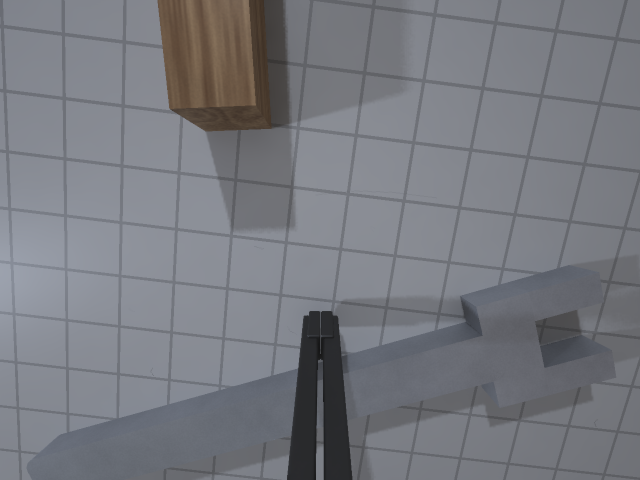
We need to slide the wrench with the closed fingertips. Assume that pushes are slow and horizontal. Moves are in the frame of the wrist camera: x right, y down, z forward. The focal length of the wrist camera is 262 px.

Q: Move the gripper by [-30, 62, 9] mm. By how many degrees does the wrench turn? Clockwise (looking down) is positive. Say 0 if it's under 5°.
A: -13
